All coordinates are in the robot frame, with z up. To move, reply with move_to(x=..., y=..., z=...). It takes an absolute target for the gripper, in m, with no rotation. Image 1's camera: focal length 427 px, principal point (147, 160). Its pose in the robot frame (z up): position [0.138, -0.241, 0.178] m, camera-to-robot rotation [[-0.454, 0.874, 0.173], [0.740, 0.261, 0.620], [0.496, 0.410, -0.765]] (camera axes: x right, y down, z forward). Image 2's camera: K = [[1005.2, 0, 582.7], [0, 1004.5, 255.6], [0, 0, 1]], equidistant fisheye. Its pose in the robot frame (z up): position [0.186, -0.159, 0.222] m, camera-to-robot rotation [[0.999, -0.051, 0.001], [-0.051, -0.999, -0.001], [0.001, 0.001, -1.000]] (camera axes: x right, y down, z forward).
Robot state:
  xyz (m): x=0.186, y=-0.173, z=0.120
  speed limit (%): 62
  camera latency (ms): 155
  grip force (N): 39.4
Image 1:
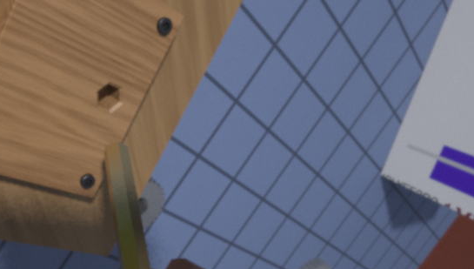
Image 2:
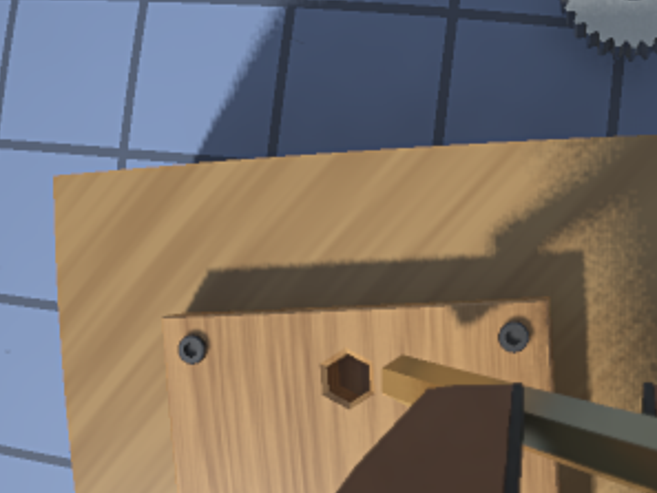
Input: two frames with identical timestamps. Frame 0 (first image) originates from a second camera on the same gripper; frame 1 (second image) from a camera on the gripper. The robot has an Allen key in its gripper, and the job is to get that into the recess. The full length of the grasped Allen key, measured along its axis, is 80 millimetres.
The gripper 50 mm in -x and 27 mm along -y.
move_to(x=0.136, y=-0.200, z=0.120)
